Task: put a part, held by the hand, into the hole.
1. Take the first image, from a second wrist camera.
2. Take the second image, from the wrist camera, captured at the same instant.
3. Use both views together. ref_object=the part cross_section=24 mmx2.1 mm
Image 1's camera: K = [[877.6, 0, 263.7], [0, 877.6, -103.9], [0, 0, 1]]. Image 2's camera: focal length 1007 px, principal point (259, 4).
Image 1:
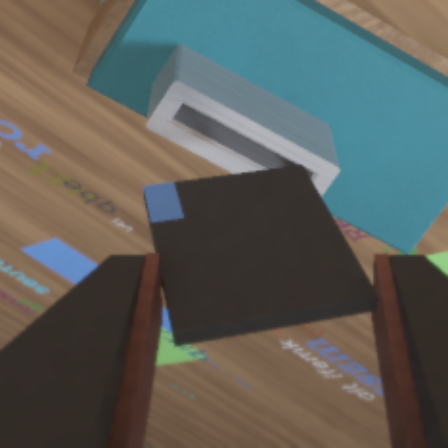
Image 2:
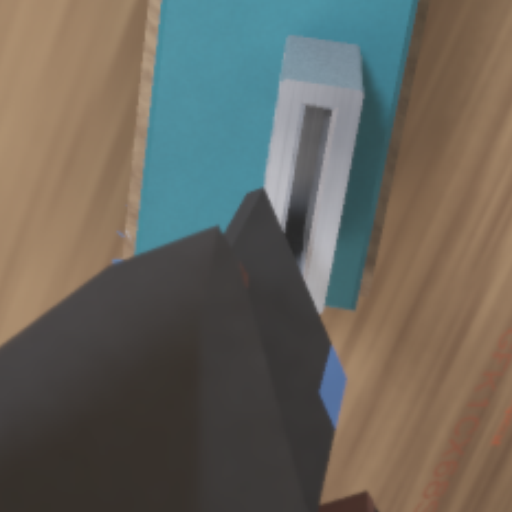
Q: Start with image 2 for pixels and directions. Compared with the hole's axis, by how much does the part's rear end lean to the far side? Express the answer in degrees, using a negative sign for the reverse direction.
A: -8

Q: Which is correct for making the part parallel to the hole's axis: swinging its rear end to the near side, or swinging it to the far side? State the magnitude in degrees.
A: Far side, 8 degrees

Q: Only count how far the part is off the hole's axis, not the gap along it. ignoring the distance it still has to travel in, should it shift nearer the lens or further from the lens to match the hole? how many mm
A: nearer the lens, 4 mm

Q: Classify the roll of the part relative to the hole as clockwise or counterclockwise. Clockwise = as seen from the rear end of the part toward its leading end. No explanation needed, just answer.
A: Counterclockwise

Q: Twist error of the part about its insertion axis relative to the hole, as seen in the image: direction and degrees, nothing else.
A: counterclockwise 32°

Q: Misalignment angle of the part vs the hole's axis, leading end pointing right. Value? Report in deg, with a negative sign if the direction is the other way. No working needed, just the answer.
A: +8

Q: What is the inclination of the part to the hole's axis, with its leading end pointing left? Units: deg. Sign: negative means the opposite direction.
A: -8
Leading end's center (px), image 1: (224, 180)
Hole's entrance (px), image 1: (244, 148)
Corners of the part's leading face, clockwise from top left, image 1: (143, 185), (302, 163), (302, 176), (143, 198)
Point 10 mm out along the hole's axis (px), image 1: (245, 183)
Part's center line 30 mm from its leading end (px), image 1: (275, 310)
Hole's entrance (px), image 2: (303, 201)
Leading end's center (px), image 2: (297, 285)
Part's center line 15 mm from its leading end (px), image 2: (272, 356)
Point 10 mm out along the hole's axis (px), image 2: (300, 248)
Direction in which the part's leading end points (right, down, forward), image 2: [0.20, -0.19, 0.96]
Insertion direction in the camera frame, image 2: [0.07, -0.34, 0.94]
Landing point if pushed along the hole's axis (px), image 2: (300, 227)
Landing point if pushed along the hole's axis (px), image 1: (224, 139)
